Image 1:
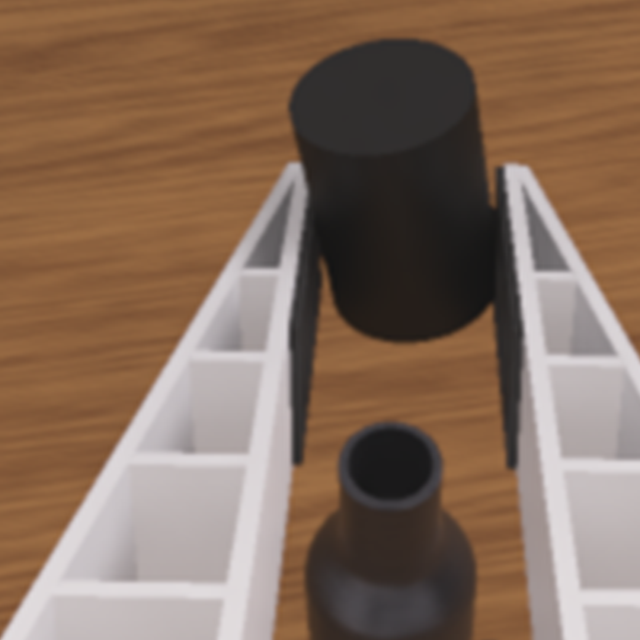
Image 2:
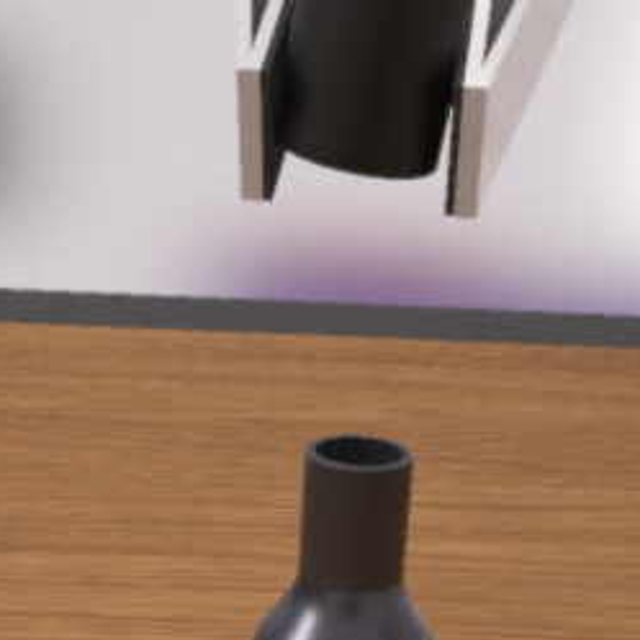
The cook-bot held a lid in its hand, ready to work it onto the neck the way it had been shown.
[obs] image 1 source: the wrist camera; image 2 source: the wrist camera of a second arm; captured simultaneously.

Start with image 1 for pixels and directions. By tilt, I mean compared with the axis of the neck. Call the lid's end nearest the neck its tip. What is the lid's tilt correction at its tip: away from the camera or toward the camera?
The tip needs 6° away from the camera.
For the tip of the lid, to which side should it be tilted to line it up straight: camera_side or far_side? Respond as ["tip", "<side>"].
["tip", "far_side"]
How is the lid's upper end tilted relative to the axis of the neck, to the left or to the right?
left
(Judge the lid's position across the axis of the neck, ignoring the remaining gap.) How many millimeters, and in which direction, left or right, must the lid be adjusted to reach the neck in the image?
3.3 mm, left
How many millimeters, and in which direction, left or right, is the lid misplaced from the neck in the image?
3.3 mm, right
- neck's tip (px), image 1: (390, 463)
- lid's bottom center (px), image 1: (415, 283)
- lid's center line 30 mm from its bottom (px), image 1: (382, 98)
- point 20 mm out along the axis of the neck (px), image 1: (390, 383)
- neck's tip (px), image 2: (359, 451)
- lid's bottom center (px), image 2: (355, 151)
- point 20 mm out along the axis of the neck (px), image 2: (369, 311)
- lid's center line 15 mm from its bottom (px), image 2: (378, 32)
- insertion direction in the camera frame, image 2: [-0.06, 0.90, 0.42]
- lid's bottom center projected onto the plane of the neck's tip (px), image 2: (336, 451)
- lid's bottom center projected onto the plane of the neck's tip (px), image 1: (412, 459)
